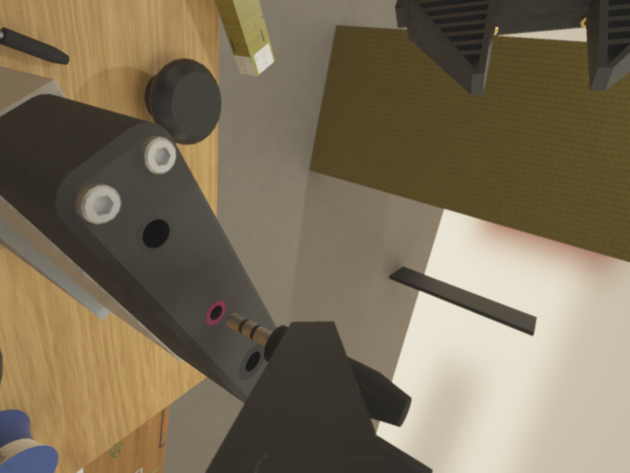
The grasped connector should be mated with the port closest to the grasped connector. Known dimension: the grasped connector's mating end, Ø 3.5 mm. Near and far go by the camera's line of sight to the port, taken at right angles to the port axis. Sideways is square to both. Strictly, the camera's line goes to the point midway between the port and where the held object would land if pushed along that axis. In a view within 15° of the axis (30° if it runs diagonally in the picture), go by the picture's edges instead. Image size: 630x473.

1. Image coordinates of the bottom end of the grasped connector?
[230, 319]

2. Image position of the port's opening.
[216, 312]

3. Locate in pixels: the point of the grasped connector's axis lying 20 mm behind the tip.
[298, 355]

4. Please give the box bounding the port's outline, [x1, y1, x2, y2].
[209, 305, 222, 320]

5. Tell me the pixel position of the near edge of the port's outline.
[211, 310]

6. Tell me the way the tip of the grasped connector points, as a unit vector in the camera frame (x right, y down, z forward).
[-0.82, -0.27, 0.50]

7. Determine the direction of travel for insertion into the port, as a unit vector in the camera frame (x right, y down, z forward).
[-0.82, -0.32, 0.47]

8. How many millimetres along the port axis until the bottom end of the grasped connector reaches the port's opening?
7.5 mm

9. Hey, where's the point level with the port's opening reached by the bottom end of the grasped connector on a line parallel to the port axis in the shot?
[208, 306]

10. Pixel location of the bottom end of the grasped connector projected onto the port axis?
[237, 325]

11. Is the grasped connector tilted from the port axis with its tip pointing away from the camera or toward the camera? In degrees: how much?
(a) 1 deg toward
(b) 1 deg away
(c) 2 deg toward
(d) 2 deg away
d

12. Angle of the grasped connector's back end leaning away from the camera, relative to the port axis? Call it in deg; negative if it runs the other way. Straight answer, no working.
-2

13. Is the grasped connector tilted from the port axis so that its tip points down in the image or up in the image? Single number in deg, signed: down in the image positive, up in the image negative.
+2

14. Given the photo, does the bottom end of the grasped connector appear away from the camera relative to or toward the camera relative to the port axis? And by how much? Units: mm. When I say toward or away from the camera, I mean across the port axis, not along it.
4.0 mm toward

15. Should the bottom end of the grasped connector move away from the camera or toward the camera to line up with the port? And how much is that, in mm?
4.0 mm away
